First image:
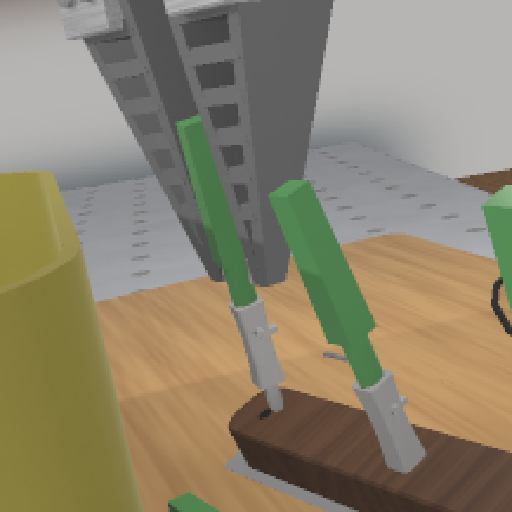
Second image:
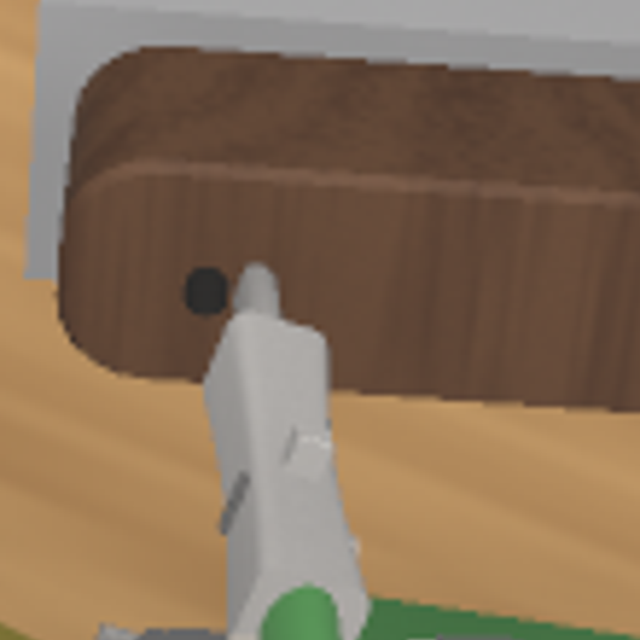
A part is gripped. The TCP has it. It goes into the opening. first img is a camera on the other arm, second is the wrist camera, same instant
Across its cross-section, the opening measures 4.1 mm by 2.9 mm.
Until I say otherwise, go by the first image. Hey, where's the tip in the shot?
(277, 409)
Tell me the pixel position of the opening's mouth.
(265, 413)
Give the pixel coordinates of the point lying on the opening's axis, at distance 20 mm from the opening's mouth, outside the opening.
(230, 345)
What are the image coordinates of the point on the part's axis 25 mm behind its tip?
(250, 316)
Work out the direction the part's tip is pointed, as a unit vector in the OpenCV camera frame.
[0.21, 0.84, 0.50]
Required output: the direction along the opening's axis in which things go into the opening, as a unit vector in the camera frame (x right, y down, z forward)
[0.36, 0.79, 0.50]
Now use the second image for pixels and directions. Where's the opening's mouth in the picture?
(206, 291)
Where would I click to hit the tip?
(253, 278)
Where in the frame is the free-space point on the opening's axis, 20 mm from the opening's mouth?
(195, 558)
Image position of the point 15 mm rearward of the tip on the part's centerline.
(274, 445)
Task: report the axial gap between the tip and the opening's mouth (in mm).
1 mm
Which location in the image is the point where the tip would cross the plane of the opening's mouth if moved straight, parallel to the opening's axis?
(253, 273)
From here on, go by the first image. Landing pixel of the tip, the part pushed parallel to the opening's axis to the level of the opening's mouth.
(278, 411)
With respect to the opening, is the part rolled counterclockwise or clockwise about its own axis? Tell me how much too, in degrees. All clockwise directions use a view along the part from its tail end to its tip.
Hard to tell from this view: somewhere between 43° clockwise and 14° clockwise. I'd look again from closer, or from another side.
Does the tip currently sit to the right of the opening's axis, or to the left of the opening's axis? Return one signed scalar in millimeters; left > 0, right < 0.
-3
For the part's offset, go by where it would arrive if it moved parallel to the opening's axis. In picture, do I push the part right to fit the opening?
No
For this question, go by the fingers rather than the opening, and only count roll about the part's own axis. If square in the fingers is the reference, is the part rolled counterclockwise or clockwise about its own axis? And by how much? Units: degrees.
Unclear from this view: somewhere between 43° clockwise and 13° clockwise. I'd look again from closer, or from another side.
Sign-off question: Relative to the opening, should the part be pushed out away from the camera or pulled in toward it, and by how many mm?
Out away from the camera, 2 mm
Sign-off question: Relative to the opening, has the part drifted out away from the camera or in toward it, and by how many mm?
In toward the camera, 2 mm
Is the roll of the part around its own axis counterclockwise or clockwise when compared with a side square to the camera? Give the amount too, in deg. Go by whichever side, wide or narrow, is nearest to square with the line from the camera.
Hard to tell from this view: probably between 21° clockwise and 51° counterclockwise. A closer look or another angle would help.
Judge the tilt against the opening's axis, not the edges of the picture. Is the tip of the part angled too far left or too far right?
Too far left
